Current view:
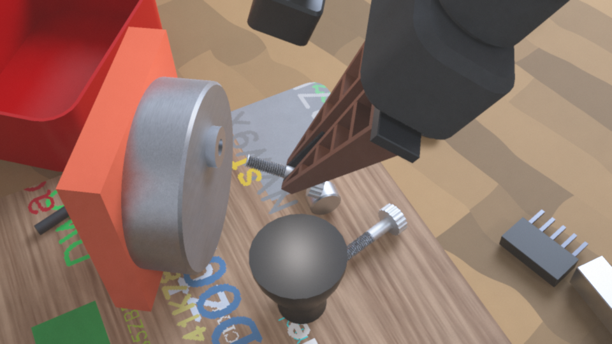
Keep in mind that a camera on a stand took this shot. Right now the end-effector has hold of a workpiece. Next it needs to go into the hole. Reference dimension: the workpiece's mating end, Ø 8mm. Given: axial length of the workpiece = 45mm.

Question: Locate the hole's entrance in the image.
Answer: [220, 147]
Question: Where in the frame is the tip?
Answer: [246, 160]
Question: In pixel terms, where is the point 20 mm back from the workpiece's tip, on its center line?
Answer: [280, 170]
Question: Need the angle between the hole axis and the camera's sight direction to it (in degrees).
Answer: 76.3
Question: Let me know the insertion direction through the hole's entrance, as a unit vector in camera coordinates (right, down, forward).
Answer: [-0.99, -0.10, 0.12]
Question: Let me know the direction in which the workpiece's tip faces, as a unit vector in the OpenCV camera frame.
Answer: [-0.95, -0.28, -0.13]
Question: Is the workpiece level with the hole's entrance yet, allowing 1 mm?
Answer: no
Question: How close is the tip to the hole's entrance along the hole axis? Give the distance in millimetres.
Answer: 14.2 mm
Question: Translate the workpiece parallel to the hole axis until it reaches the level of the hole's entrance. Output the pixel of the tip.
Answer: [221, 158]
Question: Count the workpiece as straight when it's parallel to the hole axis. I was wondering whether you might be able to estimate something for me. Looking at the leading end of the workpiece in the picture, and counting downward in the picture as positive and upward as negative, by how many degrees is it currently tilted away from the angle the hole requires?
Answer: -11.0°
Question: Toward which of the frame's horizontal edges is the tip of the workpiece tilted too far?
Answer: Toward the top edge
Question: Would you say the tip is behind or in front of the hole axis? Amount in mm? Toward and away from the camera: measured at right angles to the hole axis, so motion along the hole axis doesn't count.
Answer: Unclear from this view: probably between 0.0 mm and 10.0 mm behind. I'd look again from closer, or from another side.
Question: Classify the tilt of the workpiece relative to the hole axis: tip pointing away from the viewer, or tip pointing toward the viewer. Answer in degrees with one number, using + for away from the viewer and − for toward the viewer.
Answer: -14.4
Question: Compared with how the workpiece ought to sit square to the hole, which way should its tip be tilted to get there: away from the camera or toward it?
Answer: Away from the camera
